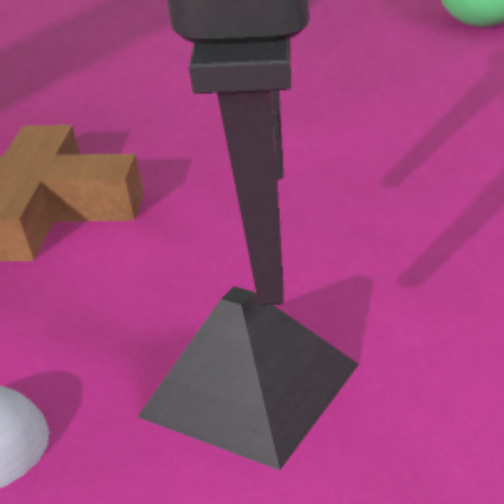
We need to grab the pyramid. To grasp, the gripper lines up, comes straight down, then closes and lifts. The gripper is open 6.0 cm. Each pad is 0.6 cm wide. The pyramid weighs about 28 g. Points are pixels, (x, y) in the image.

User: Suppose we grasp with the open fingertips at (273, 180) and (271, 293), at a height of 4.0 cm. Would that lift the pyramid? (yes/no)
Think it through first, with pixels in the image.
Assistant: Way in: clear.
Between the pads: nothing. They close 0.8 cm short of it.
Answer: no
